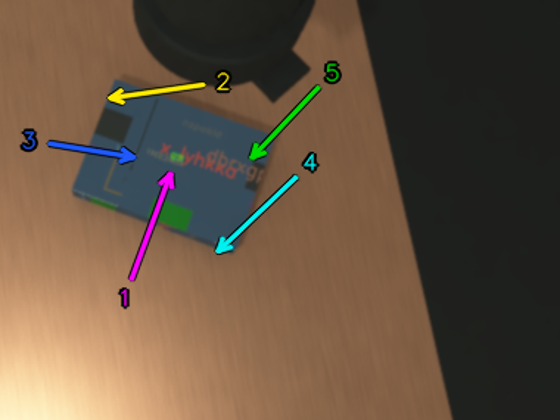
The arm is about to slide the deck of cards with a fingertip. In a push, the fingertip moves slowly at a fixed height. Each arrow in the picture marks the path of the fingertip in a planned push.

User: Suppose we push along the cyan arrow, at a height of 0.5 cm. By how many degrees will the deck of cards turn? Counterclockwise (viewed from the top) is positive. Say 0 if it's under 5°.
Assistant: -18
